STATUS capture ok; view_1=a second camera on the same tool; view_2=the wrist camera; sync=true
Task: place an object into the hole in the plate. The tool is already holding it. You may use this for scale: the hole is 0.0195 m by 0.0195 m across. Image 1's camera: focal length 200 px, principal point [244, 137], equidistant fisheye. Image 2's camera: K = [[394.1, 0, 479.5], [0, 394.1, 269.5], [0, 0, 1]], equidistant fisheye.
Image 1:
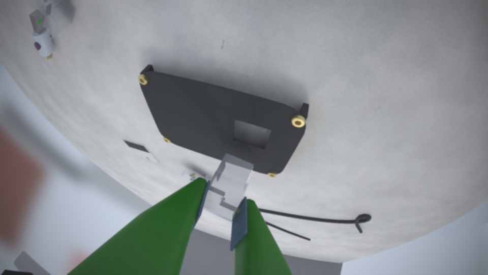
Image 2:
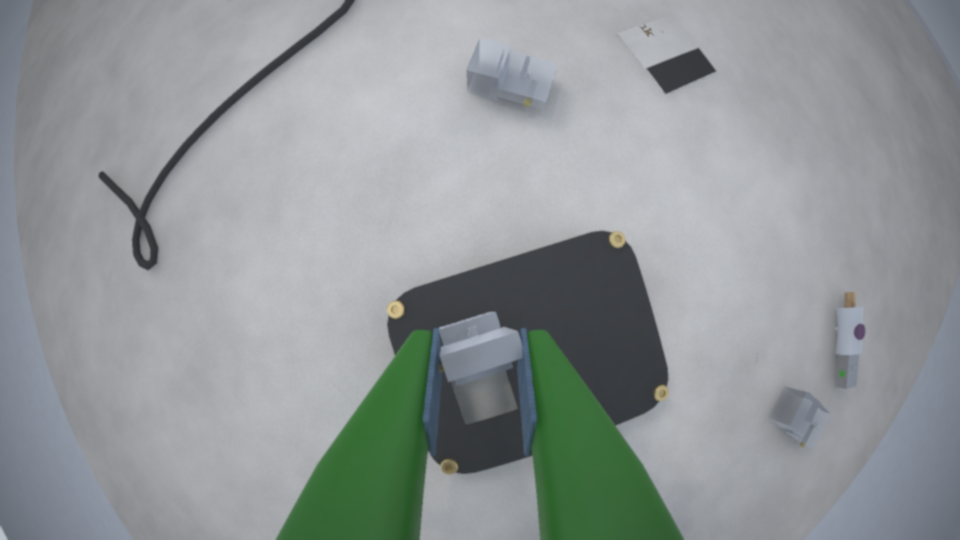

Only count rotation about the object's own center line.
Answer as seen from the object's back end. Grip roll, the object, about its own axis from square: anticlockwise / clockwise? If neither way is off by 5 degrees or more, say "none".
Anticlockwise
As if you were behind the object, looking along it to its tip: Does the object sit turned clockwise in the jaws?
No
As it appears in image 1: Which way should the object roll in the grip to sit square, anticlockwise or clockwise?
Clockwise
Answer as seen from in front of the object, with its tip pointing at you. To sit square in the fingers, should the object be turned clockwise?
No
